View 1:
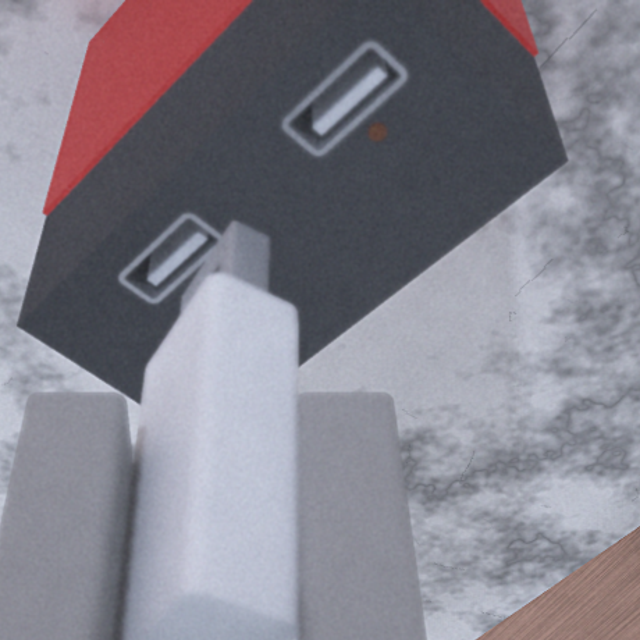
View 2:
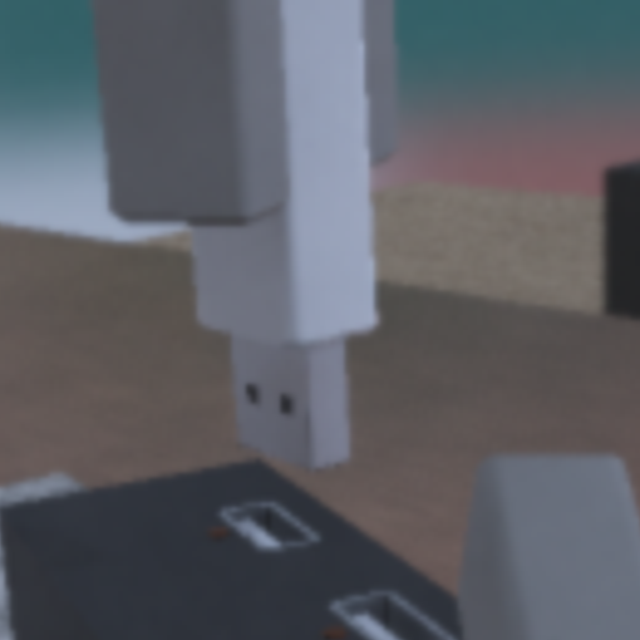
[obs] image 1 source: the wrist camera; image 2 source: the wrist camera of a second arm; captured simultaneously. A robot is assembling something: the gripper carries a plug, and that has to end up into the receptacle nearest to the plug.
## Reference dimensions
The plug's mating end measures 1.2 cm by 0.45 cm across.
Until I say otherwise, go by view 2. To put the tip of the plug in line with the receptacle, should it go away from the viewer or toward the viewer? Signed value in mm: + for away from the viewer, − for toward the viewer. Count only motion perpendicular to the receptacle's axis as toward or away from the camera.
9

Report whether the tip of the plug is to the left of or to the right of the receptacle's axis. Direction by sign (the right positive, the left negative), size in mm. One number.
3

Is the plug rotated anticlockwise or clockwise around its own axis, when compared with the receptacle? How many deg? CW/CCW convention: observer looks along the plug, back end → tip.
13° anticlockwise

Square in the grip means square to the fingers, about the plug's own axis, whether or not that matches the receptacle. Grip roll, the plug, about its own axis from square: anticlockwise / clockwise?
clockwise

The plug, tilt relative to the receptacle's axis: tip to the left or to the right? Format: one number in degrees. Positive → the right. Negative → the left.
0
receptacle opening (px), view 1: [170, 259]
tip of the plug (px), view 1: [224, 267]
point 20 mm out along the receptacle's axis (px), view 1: [156, 372]
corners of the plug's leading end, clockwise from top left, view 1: [233, 218], [270, 236], [217, 312], [181, 296]
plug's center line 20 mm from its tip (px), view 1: [216, 394]
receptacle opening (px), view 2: [267, 525]
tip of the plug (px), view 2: [293, 453]
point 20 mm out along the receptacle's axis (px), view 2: [254, 331]
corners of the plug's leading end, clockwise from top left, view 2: [237, 445], [275, 435], [351, 461], [311, 472]
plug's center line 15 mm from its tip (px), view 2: [283, 294]
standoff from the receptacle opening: 10 mm
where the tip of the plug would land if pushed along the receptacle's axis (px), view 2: [299, 556]
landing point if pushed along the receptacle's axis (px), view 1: [228, 212]
